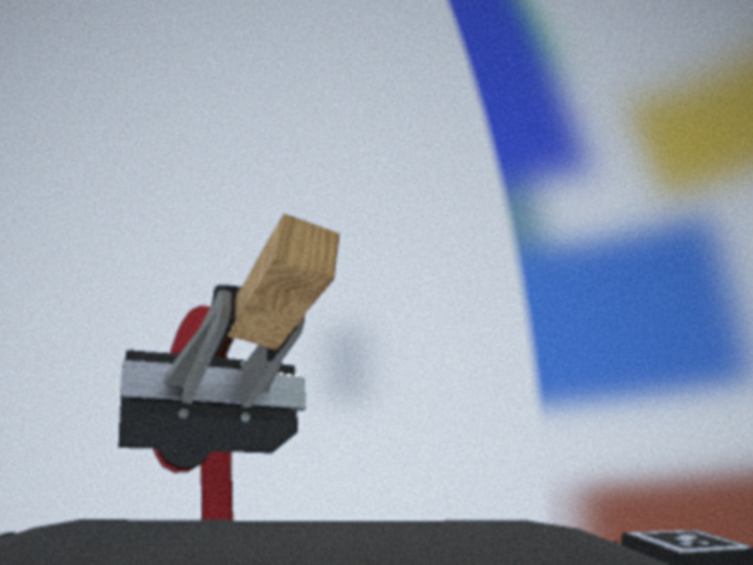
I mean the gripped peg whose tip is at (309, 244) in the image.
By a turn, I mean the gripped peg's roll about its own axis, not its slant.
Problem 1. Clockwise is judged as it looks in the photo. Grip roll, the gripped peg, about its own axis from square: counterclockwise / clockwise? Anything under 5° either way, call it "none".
Clockwise
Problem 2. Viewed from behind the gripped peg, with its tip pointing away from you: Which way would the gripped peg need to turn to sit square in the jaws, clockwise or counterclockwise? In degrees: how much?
Clockwise, 9.6°
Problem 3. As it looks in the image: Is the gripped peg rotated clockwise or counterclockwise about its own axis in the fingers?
Clockwise
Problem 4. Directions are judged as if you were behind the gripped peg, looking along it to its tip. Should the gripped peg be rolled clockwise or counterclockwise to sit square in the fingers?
Clockwise
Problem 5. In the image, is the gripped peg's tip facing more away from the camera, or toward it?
Toward
